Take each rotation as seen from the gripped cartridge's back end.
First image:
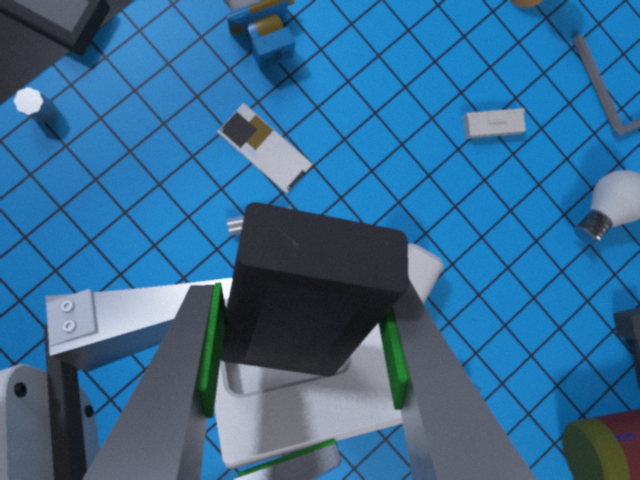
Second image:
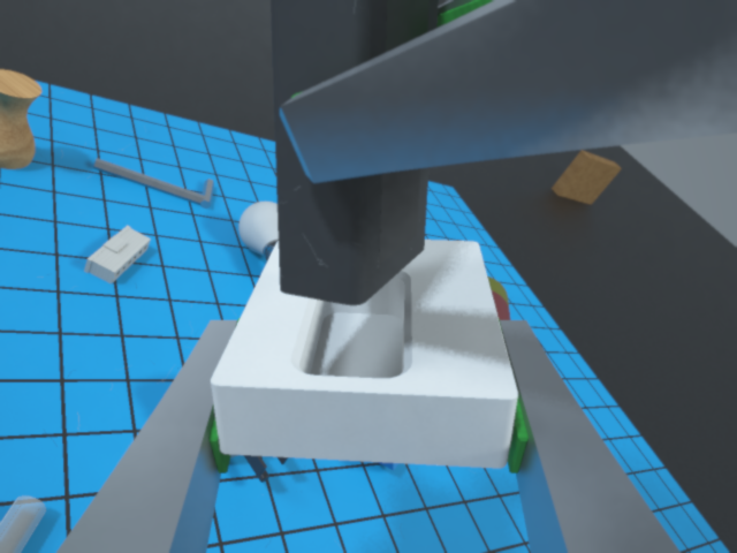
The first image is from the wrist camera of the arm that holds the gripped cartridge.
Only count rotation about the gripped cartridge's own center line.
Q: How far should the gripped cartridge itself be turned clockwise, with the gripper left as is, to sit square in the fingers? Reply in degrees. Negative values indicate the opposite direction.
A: -7
